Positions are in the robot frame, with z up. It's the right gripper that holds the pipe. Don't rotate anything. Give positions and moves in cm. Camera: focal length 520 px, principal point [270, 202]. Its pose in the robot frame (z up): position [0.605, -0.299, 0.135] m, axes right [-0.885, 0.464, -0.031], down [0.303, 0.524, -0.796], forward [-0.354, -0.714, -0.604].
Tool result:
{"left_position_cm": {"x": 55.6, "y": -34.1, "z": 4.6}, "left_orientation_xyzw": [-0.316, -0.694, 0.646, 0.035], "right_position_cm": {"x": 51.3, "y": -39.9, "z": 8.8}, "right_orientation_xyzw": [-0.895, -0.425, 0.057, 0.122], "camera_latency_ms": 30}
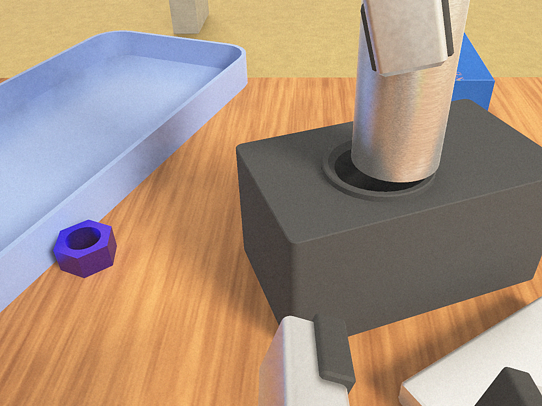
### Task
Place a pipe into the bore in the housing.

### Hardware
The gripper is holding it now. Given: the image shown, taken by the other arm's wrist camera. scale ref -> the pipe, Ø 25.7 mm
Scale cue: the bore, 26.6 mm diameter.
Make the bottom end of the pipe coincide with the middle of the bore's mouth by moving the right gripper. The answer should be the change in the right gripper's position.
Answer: {"x": 0.2, "y": -0.4, "z": -0.3}
